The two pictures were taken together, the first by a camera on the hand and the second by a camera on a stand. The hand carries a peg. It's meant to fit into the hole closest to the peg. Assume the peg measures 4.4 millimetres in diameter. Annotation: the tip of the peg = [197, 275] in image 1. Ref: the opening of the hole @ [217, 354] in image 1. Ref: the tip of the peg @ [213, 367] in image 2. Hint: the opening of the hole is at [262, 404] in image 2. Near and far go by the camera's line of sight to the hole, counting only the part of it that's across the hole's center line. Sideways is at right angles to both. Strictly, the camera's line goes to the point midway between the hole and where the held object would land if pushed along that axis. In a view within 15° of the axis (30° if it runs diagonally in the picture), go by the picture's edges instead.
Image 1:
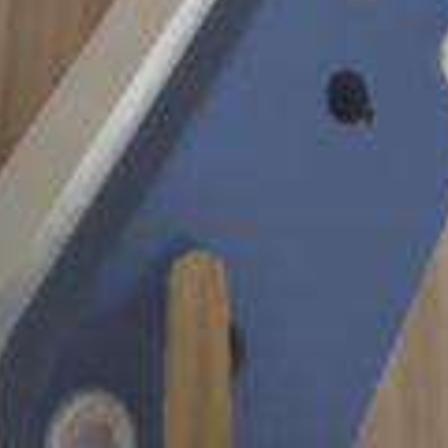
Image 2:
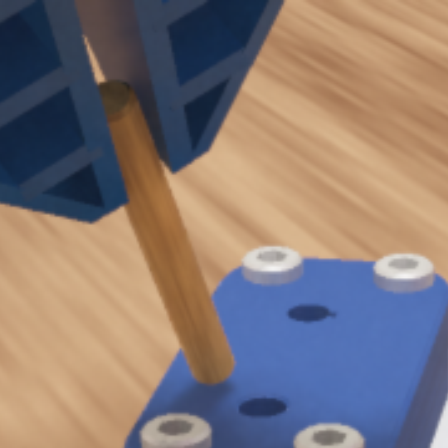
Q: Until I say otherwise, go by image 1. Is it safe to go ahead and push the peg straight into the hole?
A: Not yet. Tilt the peg's rear end 33° up in the image and 9° farther from the camera, pivoting on its tip. Move the peg 4.0 mm down in the image and 4.9 mm farther from the camera. Then slide it straight in.
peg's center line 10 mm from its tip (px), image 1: [197, 375]
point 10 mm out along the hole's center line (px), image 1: [273, 388]
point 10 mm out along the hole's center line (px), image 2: [257, 309]
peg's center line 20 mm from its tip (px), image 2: [167, 250]
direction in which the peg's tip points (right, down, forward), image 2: [0.10, 0.44, 0.89]
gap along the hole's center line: 2.2 mm
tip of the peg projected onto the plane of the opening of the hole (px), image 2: [214, 387]
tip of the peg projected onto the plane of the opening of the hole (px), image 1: [187, 270]
